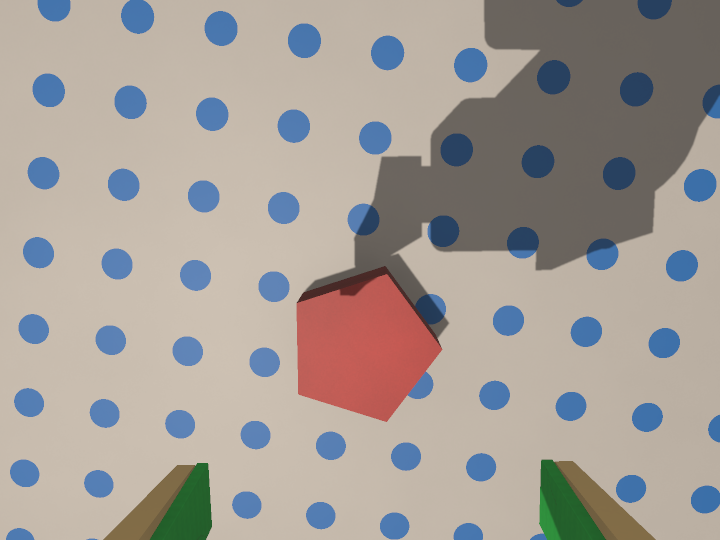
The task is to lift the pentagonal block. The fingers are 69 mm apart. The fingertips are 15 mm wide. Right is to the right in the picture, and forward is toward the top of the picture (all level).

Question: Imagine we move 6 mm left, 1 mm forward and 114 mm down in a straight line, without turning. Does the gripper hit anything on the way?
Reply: No.
